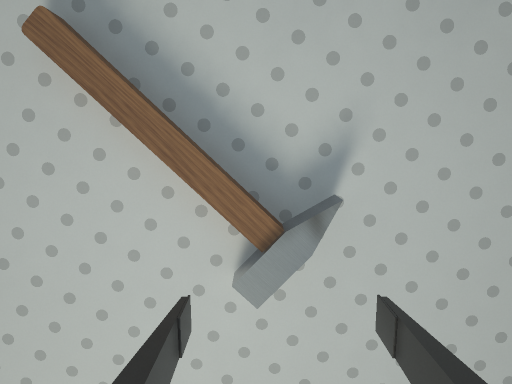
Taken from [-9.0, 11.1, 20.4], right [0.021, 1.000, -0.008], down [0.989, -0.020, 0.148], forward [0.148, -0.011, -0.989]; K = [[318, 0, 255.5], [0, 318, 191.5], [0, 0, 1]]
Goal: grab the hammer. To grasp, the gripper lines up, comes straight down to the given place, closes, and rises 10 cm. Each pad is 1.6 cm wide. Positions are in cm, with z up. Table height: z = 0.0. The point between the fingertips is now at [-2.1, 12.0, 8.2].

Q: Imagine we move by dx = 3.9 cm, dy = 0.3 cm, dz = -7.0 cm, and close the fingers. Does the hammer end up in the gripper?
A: No.

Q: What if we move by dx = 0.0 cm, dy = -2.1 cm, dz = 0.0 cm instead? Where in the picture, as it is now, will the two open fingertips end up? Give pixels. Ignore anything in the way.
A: [139, 313] and [323, 313]

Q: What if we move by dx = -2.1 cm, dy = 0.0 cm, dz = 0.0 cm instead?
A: [188, 263] and [377, 262]
